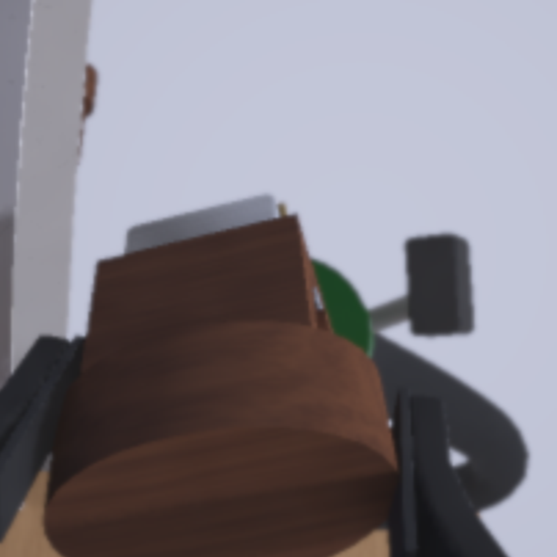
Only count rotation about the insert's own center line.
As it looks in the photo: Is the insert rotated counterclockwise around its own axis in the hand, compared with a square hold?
yes

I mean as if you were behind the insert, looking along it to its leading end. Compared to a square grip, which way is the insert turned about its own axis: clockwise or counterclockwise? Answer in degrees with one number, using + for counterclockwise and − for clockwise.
20

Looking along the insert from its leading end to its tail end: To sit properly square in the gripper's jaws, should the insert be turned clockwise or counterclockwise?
counterclockwise
